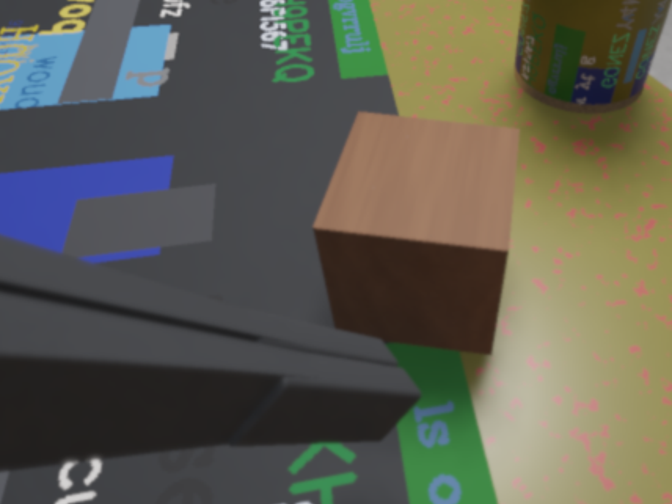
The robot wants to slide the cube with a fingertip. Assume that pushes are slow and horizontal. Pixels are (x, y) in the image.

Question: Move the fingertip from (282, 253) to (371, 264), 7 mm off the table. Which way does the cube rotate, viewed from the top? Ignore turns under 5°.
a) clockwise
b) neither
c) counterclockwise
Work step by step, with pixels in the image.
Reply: In the image, it goes mostly right.
The center of mass is at (425, 234). Projected to the push's height, it's at (425, 270).
The push's line passes through the center of mass.
Pushing right, through the center of mass, slides it with almost no turn.
Answer: b
